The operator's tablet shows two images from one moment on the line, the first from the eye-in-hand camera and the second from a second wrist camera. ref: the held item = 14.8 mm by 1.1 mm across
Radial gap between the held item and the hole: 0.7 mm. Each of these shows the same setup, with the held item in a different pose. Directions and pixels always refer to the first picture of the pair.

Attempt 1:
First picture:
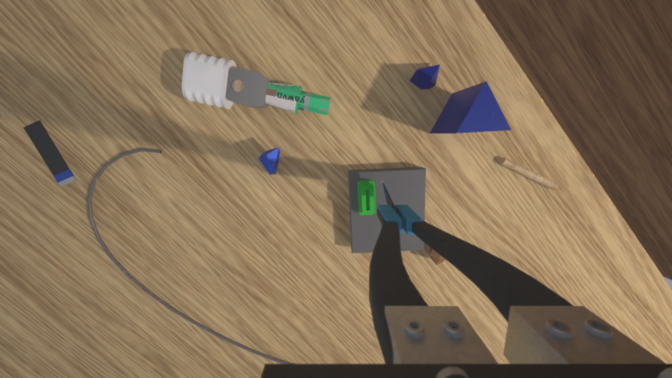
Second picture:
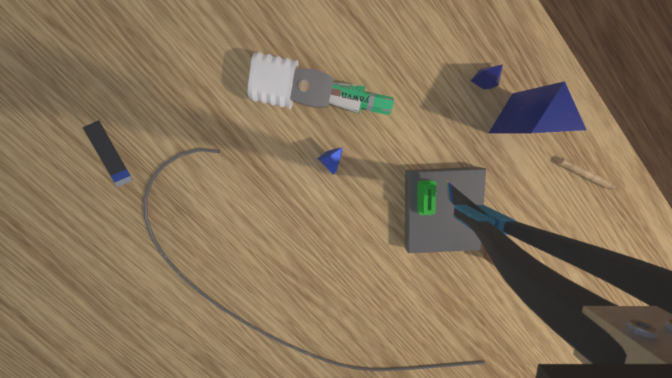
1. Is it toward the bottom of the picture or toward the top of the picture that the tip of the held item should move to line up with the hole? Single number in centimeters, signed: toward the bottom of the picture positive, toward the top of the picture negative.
0.8
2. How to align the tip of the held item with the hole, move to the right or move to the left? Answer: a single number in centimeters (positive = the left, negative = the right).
1.1
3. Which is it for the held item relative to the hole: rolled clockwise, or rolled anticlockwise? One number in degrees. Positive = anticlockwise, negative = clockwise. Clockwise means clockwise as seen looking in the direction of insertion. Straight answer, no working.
12.2
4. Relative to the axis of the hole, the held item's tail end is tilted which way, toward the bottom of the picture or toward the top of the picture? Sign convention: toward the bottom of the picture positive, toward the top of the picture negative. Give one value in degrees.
8.6
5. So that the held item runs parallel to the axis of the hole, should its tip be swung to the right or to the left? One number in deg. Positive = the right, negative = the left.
-0.5
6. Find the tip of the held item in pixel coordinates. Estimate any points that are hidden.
(384, 190)
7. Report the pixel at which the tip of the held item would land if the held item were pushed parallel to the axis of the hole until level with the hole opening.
(383, 189)

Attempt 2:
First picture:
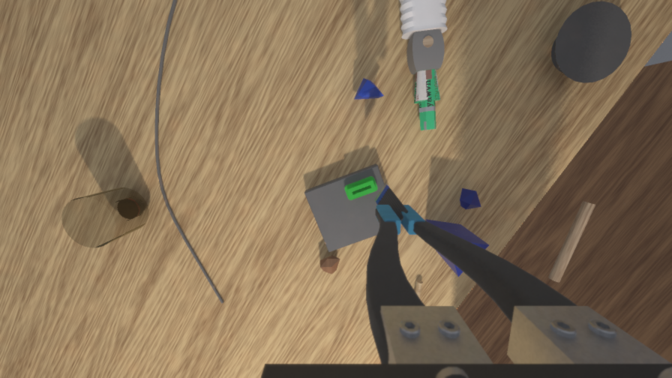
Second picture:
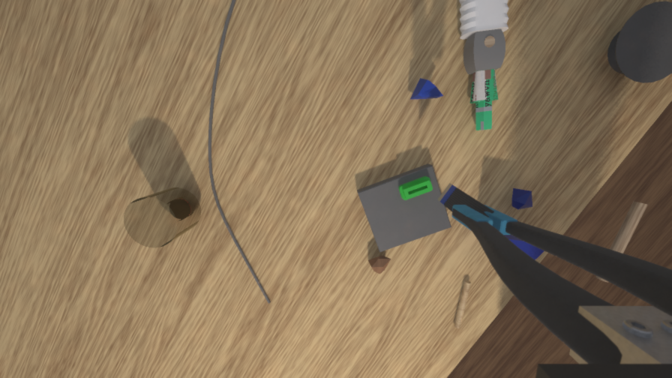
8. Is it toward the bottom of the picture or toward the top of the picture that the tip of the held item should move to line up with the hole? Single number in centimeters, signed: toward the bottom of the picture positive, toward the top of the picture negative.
0.4
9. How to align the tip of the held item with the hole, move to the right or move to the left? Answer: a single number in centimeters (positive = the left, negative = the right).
1.1
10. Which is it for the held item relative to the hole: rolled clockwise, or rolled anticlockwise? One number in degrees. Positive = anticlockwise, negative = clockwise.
39.0
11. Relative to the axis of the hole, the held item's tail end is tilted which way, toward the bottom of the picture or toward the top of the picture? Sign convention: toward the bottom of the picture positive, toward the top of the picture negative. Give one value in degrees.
6.5
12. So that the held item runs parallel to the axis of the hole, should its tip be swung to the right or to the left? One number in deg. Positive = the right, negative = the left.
2.7
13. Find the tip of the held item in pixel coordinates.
(380, 191)
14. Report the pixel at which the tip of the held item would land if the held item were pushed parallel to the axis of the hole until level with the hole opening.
(375, 185)

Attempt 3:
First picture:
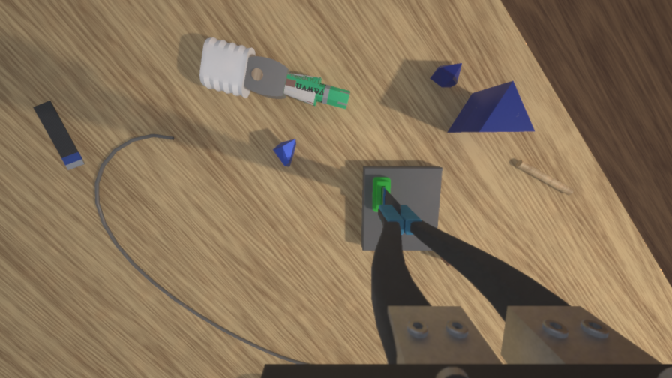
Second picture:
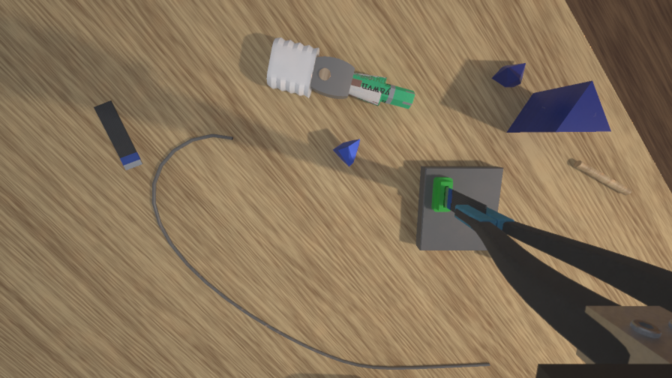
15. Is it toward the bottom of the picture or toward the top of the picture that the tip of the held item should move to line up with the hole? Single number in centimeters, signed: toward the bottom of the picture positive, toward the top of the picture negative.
0.0
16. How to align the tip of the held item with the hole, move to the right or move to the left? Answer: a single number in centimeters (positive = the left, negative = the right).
0.0
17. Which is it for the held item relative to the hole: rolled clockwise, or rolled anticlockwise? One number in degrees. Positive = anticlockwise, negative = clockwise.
0.0
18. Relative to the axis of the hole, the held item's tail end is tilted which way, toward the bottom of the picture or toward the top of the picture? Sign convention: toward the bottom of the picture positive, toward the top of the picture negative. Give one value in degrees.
-0.1
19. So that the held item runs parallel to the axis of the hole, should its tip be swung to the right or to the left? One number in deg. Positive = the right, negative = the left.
0.0
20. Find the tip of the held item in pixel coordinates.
(383, 196)
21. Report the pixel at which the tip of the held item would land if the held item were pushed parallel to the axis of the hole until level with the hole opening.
(382, 196)

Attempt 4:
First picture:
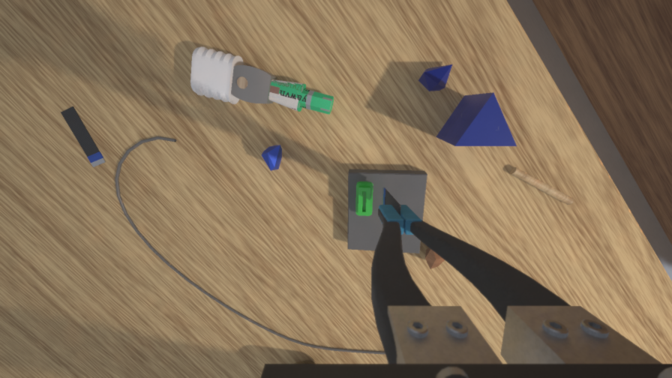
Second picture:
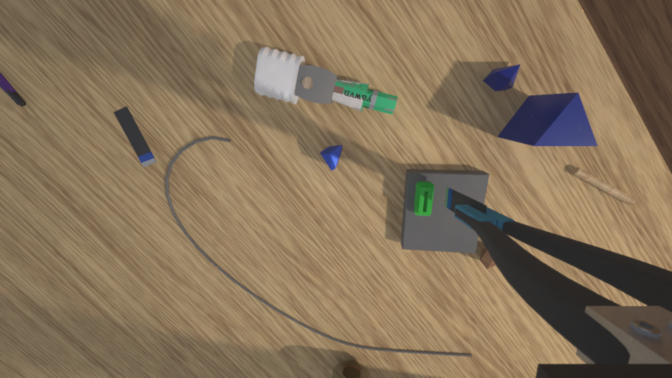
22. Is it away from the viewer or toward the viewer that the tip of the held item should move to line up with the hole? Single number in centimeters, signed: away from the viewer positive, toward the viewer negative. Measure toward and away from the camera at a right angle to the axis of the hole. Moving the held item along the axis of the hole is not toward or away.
0.4
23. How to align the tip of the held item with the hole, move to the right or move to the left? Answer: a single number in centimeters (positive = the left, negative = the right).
1.4
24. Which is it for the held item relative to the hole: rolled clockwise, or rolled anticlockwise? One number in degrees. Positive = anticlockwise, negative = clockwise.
0.0
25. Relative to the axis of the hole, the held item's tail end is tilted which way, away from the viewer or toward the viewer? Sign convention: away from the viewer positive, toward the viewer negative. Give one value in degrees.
-5.3
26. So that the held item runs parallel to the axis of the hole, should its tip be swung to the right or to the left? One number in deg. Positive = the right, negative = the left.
7.4
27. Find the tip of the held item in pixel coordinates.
(383, 196)
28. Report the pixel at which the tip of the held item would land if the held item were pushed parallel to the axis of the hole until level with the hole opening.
(382, 195)
